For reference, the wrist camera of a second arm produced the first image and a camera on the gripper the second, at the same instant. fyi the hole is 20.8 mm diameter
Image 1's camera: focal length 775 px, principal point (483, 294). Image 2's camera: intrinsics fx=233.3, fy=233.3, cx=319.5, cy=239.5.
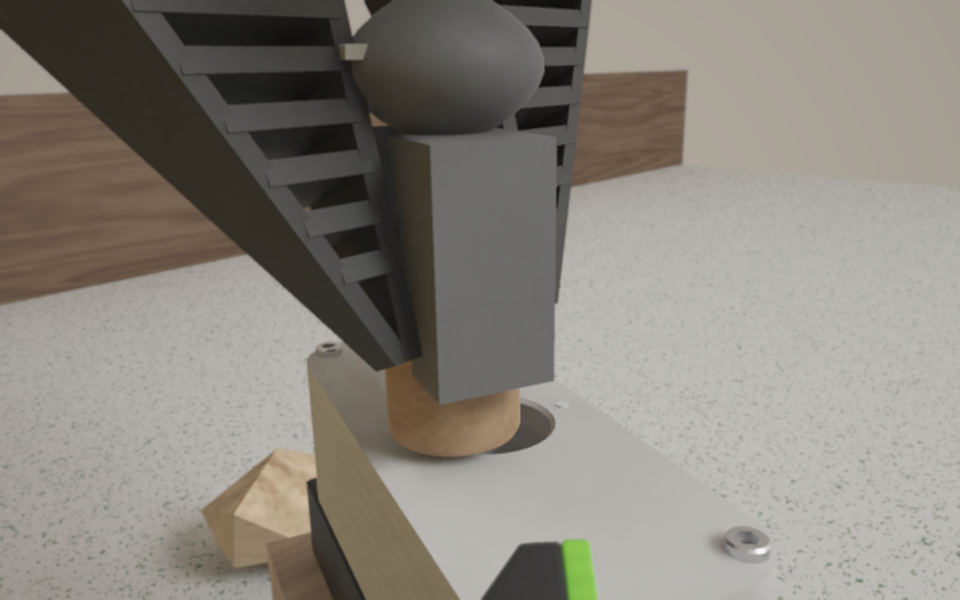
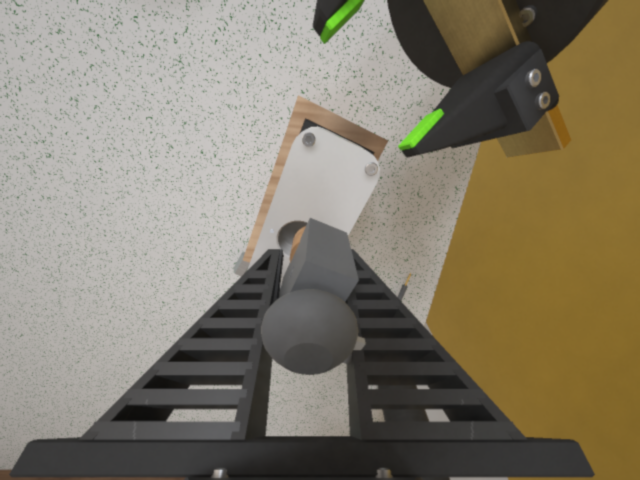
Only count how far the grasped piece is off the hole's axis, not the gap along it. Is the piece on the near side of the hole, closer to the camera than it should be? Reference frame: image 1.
Yes

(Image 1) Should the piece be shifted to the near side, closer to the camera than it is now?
No

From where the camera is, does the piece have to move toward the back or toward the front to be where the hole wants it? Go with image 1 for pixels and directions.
back

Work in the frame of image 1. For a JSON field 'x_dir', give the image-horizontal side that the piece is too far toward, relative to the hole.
left

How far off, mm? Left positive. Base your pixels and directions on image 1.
5 mm
